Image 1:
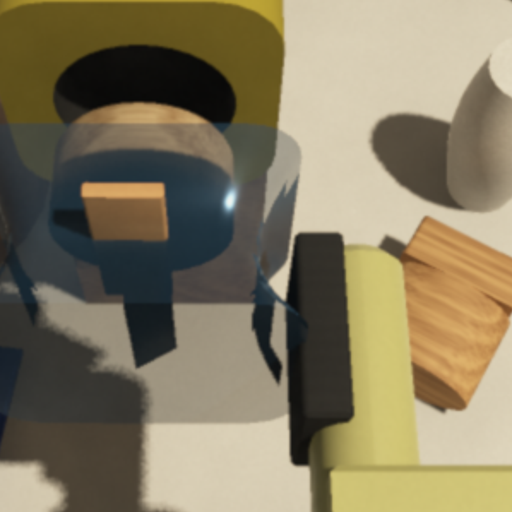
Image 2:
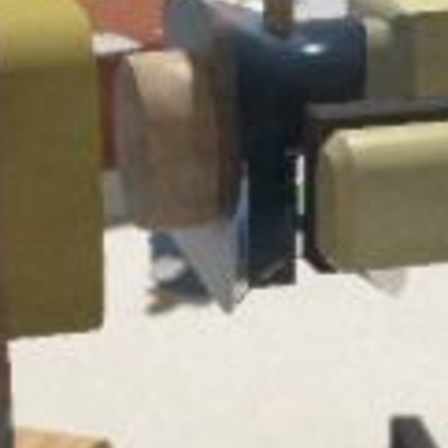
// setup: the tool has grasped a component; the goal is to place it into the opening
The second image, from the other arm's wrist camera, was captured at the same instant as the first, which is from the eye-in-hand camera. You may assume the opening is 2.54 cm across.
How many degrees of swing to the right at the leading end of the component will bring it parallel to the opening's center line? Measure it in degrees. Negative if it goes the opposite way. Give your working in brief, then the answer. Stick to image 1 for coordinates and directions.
Leading end at [144, 154]
30 mm back along its center line: [136, 359]
If it were straight, that would be at [136, 359]
The difference has a component of 0.7 px to the left
At about 8.17 px/mm, that's 0.7 / 8.17 = 0.1 mm
Its tail end leans asin(0.1 / 30) = 0° that way
Final answer: 0

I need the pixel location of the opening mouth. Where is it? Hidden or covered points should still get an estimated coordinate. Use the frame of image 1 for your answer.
[145, 105]

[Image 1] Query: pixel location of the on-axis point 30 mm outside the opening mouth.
[137, 300]

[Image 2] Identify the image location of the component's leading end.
[130, 144]

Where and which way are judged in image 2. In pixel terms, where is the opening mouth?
[74, 144]

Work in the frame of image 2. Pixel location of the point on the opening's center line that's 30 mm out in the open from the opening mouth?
[290, 126]

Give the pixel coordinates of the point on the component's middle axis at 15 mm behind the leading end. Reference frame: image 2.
[238, 134]

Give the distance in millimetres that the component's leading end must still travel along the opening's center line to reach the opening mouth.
7.7 mm

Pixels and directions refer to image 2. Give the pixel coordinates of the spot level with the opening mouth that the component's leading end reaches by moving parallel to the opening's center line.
[74, 149]

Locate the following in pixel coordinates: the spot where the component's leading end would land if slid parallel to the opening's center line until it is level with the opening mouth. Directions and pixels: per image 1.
[146, 107]
